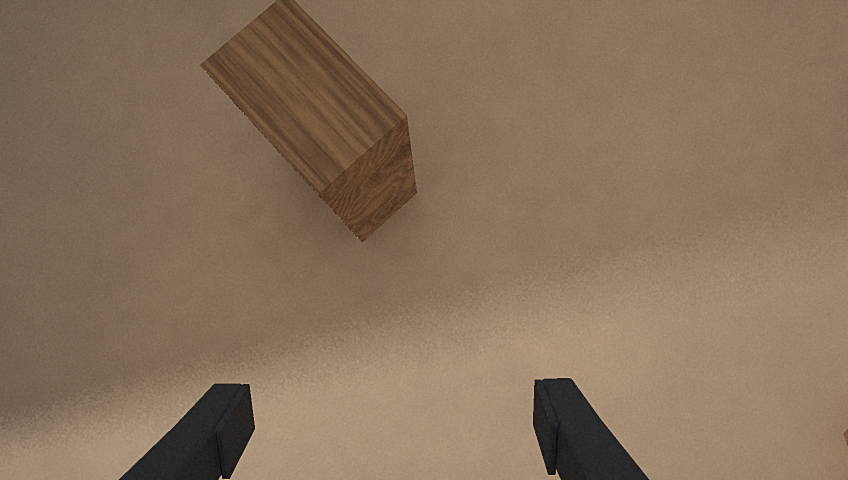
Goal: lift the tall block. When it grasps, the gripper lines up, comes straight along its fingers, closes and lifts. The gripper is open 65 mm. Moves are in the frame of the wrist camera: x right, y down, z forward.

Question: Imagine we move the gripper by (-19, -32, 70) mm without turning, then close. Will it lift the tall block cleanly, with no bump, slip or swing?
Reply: No.

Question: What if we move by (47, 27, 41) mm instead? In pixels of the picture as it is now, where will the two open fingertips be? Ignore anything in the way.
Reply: (448, 451) and (660, 448)

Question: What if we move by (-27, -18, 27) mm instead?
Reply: (186, 313) and (415, 309)
